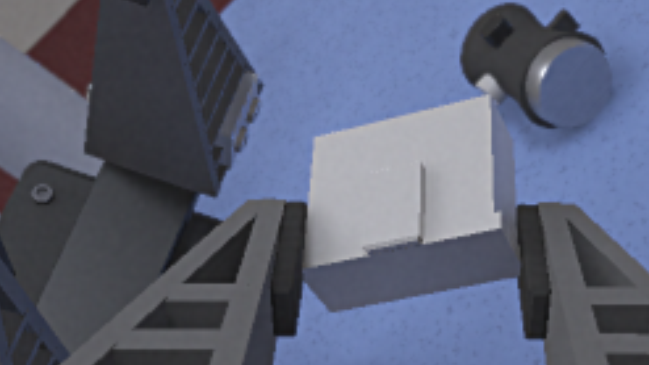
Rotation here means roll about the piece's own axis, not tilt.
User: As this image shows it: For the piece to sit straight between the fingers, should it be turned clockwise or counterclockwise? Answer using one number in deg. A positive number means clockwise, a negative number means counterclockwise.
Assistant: 22

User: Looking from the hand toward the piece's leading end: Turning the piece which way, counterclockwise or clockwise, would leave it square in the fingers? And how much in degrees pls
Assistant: clockwise, 22°

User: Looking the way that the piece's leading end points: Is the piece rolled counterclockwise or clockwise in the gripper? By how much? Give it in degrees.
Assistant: counterclockwise, 22°

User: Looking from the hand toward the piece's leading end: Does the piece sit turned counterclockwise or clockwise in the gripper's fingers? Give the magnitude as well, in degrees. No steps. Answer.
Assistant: counterclockwise, 22°
